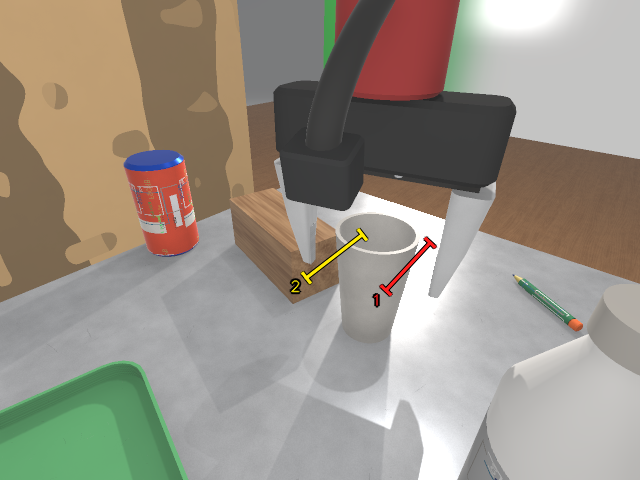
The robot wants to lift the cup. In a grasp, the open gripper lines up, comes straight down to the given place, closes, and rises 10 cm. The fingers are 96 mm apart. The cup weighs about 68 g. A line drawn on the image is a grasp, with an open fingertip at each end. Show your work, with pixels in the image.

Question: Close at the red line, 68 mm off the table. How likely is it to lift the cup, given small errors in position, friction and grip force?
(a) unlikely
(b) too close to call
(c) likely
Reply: Open fingertips: (385, 290) and (430, 242)
Way in: a finger hits the cup at (396, 252).
Answer: a
